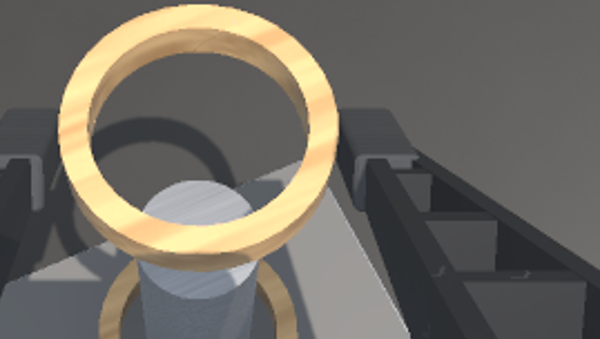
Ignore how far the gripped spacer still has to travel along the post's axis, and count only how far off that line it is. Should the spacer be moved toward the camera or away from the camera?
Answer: toward the camera
